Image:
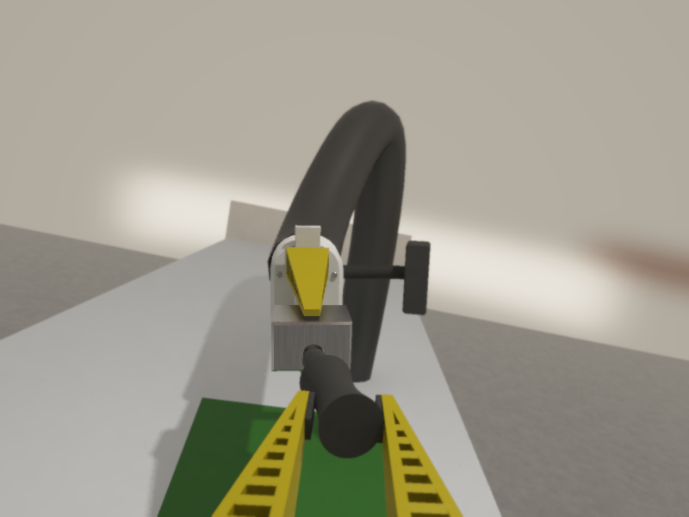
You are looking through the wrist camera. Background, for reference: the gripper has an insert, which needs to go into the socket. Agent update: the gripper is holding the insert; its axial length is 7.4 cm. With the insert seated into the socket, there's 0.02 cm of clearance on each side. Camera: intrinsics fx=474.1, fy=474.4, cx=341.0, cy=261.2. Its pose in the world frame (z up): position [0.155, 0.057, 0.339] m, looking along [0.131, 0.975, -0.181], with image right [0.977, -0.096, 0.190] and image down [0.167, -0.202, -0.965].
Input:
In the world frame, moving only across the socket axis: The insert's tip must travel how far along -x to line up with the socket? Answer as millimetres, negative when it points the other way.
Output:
-4
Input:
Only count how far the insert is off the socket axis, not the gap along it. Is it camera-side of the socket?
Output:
Yes.
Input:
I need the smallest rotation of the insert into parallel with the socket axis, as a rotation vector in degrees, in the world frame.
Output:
[7, 0, -7]
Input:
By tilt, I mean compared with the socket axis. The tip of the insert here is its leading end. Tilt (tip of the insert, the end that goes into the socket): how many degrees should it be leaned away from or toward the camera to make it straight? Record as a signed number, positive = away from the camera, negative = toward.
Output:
-5°
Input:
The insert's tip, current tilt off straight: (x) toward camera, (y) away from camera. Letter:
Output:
y
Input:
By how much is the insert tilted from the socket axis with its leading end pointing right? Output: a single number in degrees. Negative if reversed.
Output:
-8
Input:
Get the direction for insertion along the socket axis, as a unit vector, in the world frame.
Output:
[0.00, 1.00, 0.00]
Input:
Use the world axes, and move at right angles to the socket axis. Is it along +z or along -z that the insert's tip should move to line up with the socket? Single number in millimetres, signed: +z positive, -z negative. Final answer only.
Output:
-15
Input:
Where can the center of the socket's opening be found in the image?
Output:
(313,354)
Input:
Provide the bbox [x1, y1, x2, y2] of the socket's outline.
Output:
[303, 344, 323, 364]
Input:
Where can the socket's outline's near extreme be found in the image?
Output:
(312,344)
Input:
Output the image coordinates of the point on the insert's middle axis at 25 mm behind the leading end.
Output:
(323,377)
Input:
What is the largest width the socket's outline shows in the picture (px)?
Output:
21
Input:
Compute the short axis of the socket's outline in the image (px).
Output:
19
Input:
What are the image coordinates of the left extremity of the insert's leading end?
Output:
(302,361)
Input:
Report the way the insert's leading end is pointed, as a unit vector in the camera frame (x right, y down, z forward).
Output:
[-0.23, -0.11, 0.97]
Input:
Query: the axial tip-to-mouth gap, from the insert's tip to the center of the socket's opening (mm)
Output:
43
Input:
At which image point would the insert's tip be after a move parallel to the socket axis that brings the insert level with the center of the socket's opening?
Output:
(310,329)
